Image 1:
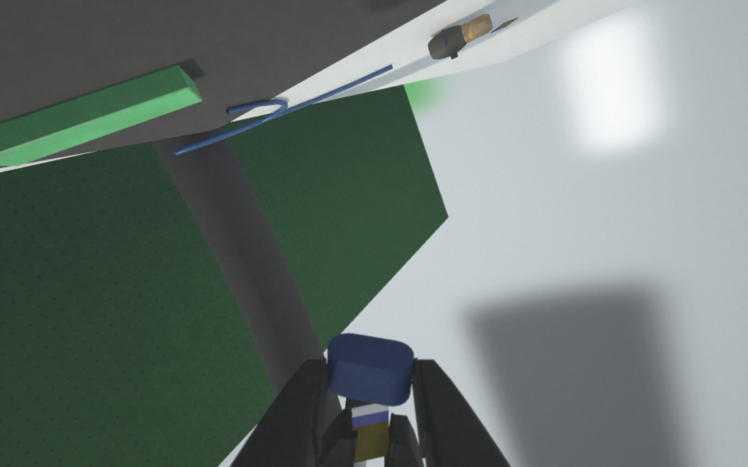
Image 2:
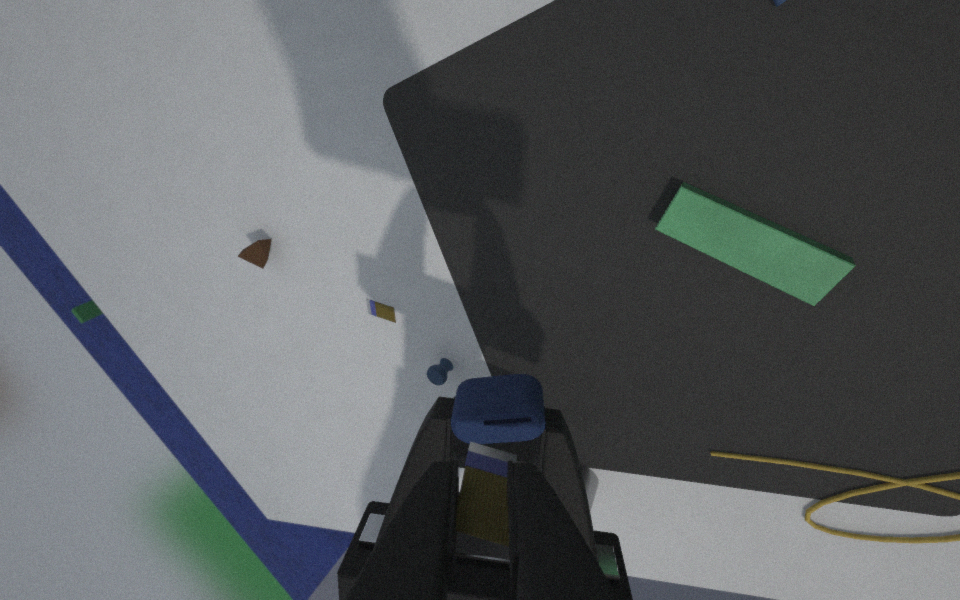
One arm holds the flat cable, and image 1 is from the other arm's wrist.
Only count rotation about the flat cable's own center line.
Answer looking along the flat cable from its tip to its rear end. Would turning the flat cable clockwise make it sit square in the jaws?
Yes
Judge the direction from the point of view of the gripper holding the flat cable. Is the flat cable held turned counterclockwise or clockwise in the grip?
Clockwise
